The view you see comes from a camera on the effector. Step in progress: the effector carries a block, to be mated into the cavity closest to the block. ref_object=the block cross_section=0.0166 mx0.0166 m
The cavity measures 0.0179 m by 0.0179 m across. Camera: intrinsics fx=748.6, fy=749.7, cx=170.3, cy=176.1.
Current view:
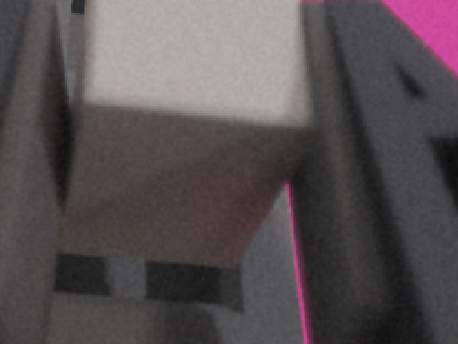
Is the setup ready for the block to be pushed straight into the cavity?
Yes. It's lined up and straight, so slide it straight in.
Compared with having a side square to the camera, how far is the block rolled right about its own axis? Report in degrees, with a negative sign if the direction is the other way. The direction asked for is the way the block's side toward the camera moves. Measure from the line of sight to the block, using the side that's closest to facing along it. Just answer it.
14.8
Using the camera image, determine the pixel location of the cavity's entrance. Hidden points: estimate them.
(139, 213)
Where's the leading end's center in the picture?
(148, 187)
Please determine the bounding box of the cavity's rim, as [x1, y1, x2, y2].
[45, 135, 226, 298]
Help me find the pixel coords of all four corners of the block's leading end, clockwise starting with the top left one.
(74, 116), (221, 133), (228, 265), (63, 250)
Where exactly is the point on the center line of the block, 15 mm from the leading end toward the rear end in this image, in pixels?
(180, 89)
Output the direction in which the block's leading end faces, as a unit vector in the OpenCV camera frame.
[-0.20, 0.55, 0.81]
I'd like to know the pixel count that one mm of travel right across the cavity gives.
9.5
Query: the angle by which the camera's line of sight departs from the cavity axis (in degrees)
32.5
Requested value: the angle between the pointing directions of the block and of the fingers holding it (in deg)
82.4
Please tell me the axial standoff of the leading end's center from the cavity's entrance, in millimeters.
5.5
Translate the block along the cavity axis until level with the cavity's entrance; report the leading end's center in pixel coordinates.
(139, 216)
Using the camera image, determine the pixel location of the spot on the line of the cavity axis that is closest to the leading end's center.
(148, 184)
